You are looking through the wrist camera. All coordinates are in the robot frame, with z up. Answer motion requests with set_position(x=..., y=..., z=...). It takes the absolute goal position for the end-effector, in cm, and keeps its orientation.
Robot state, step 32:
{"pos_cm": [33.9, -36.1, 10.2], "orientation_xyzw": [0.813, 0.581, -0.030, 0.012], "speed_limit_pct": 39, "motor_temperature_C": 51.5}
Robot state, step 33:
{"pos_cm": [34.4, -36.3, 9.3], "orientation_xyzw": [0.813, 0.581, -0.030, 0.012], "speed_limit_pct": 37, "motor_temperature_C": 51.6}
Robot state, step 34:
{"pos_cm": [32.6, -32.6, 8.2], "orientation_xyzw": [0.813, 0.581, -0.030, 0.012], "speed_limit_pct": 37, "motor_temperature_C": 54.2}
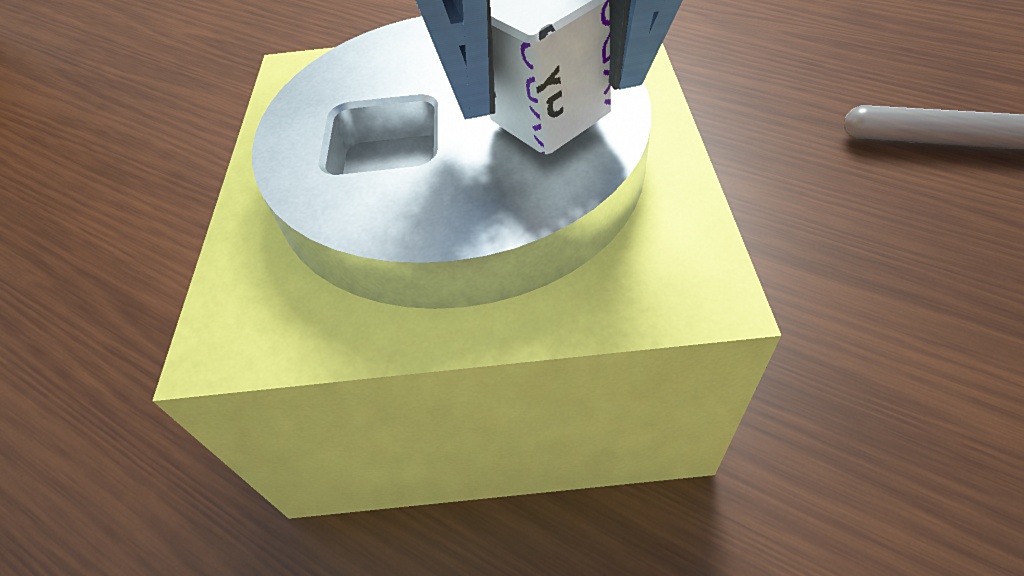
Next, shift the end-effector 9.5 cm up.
set_position(x=32.6, y=-32.6, z=17.7)
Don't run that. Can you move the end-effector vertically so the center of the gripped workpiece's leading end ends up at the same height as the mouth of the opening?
set_position(x=32.6, y=-32.6, z=8.0)
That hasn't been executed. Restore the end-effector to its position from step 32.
set_position(x=33.9, y=-36.1, z=10.2)
